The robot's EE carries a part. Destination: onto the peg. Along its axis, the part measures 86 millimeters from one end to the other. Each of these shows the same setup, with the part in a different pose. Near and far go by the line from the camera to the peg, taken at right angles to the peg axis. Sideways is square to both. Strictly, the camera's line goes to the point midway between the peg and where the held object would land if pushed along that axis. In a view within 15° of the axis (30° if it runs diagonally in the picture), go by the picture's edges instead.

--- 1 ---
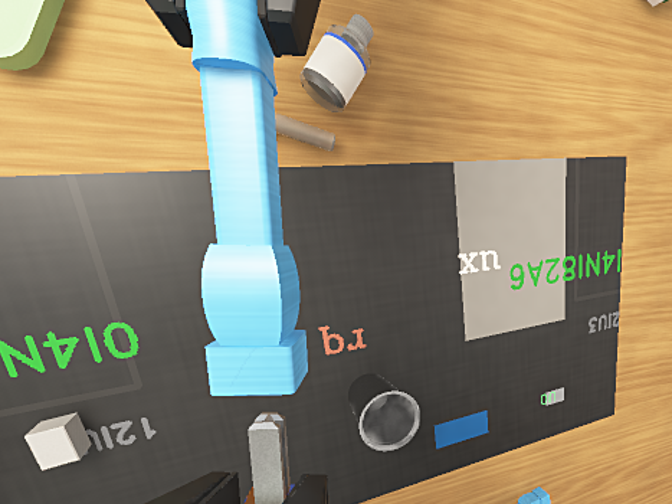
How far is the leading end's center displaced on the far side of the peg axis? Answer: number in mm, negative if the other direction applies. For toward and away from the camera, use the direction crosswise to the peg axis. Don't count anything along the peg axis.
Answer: 0.0
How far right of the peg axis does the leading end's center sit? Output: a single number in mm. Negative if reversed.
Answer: 0.0
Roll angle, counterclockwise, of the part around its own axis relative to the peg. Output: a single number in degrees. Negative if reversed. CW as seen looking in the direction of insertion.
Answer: 0
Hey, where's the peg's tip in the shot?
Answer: (266, 417)

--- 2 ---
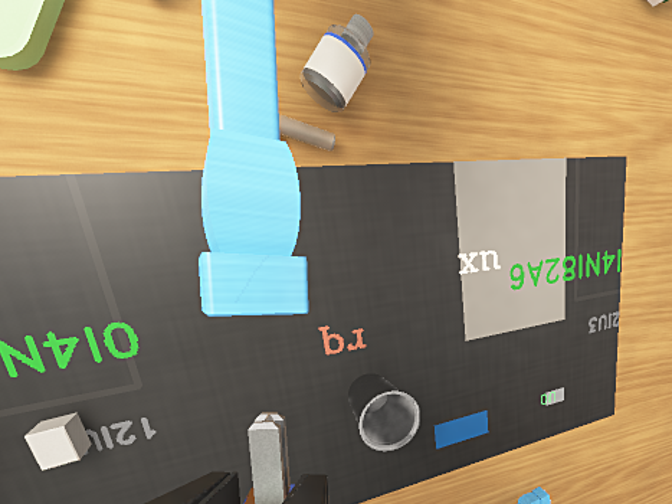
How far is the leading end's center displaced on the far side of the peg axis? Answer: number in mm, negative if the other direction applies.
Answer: -8.9
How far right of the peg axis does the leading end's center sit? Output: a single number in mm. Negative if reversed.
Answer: -0.6
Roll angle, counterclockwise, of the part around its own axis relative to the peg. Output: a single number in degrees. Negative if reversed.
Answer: 25
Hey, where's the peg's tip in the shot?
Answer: (266, 417)

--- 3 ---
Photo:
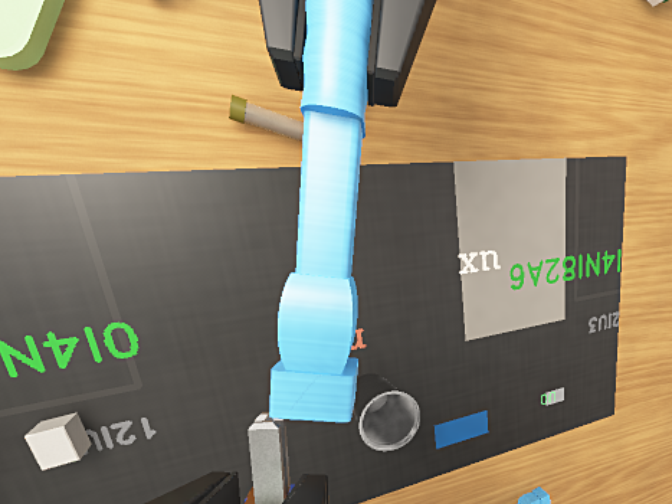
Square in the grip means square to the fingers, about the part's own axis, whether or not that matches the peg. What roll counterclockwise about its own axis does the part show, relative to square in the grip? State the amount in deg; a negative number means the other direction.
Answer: 0
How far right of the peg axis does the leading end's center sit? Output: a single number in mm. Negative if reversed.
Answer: 9.4
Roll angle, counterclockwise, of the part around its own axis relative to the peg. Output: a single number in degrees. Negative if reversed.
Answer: 0
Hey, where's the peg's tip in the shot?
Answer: (266, 417)

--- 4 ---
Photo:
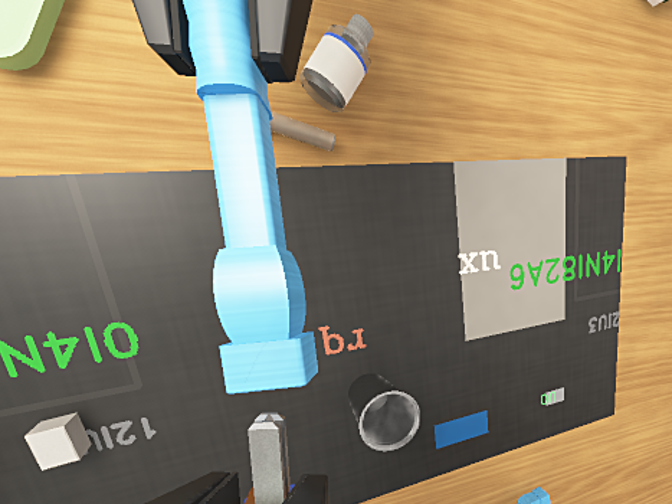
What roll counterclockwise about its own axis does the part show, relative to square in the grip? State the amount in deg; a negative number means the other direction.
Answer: 0
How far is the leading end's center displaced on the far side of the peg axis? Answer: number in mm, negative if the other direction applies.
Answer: 2.0
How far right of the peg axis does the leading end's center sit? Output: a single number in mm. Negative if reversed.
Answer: 2.4
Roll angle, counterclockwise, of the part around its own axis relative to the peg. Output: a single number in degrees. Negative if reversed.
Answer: 0
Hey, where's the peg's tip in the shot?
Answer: (266, 417)

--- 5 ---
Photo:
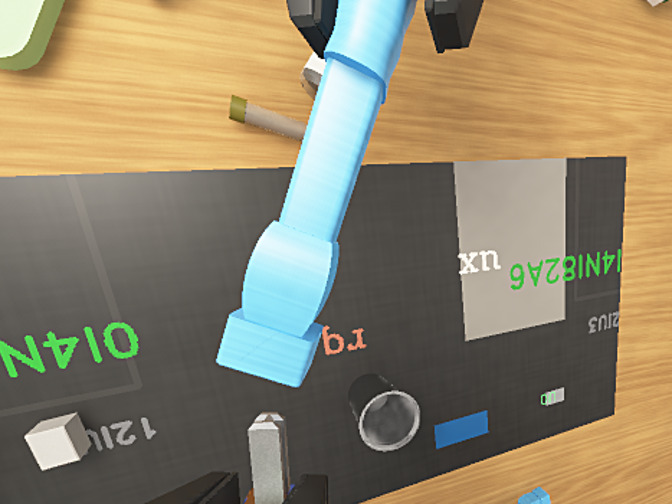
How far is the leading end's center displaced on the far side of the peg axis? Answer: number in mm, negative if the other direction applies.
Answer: -1.0
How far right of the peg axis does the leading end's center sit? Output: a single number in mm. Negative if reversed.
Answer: 1.0
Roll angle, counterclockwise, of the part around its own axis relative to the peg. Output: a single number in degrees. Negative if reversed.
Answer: 1
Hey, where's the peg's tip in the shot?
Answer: (266, 417)

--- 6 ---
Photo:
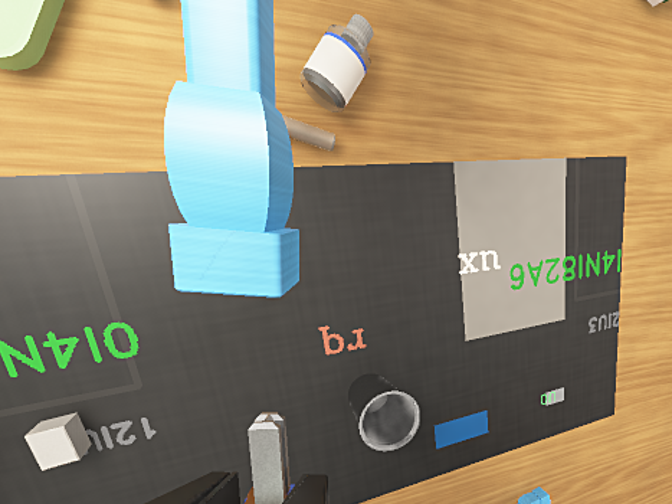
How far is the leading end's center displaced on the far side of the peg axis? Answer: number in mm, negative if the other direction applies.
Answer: -10.5
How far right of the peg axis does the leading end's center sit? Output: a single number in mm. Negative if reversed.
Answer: -1.8
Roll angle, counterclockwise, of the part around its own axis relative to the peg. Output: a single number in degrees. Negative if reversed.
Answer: 0
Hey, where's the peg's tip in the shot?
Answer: (266, 417)

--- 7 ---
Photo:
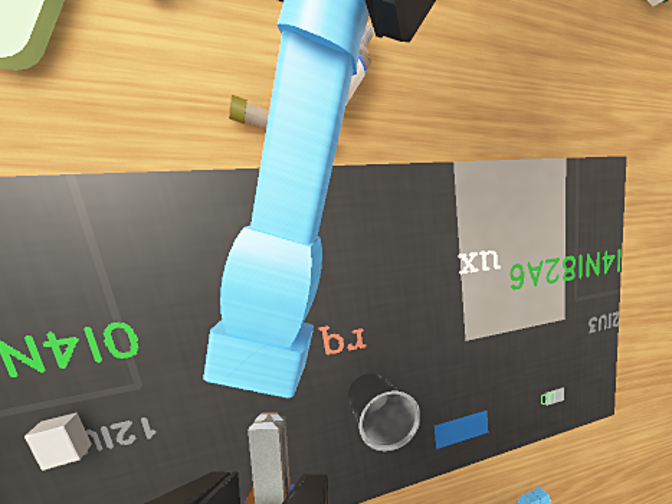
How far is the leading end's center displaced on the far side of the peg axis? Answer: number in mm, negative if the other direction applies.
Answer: -3.8
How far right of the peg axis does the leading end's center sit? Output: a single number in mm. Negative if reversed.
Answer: -0.7
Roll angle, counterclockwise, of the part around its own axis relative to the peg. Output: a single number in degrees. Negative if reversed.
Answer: 2
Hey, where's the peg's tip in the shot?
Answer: (266, 417)

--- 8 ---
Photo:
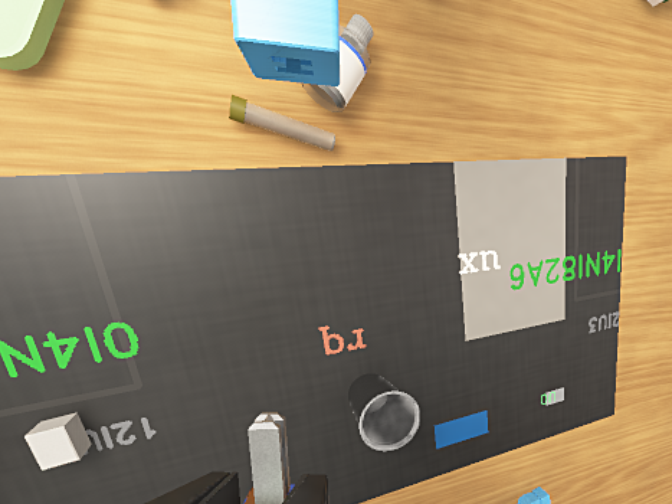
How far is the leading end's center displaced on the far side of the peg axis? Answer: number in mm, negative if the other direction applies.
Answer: -4.3
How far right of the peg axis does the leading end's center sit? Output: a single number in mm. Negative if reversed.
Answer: 8.5
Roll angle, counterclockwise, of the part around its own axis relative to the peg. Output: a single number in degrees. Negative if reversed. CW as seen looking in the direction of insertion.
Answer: 5
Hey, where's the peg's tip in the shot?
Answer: (266, 417)
